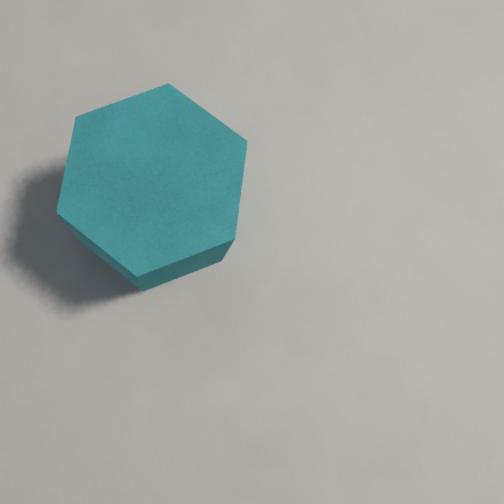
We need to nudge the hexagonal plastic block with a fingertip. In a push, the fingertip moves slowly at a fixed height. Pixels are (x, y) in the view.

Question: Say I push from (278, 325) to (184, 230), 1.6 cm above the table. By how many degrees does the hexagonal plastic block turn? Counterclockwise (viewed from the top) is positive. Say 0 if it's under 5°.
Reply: 0
